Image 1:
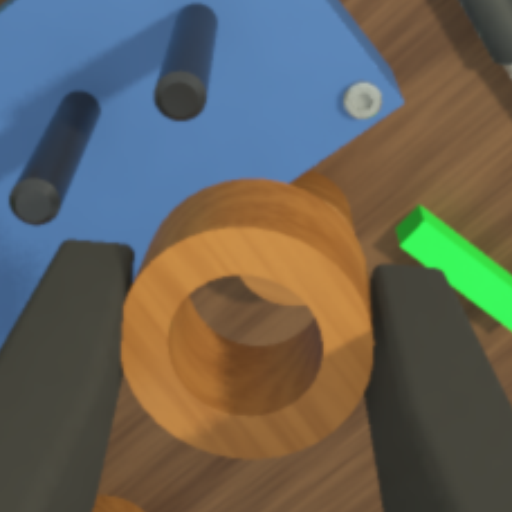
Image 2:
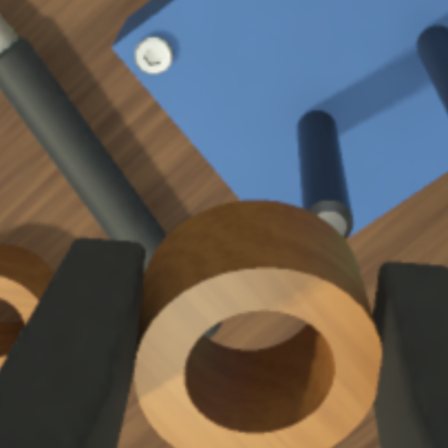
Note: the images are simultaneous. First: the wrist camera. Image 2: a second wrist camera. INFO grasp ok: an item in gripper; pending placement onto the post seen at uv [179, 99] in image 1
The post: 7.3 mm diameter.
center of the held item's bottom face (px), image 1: (255, 283)
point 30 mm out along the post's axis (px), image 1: (157, 199)
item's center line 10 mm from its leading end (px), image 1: (247, 332)
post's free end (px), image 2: (328, 227)
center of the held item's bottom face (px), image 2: (252, 294)
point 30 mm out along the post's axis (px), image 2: (344, 353)
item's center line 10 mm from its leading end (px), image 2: (258, 355)
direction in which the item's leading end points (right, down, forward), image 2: [-0.08, -0.35, 0.93]
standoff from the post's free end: 32.0 mm
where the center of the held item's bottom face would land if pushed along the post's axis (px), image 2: (256, 170)
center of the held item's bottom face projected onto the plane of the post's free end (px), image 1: (256, 159)

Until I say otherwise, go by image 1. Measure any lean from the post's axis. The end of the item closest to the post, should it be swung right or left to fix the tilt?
It should be swung left.

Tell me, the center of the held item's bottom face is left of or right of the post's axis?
right

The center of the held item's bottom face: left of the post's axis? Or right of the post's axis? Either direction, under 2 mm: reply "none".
right

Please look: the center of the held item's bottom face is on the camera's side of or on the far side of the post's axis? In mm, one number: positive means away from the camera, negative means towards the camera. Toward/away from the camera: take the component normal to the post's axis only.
+7.7

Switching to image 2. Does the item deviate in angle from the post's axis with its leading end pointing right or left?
left

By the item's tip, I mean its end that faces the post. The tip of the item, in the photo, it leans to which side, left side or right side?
left

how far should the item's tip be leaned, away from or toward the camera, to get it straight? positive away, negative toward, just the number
+4.2°

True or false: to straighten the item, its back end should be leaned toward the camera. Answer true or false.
true
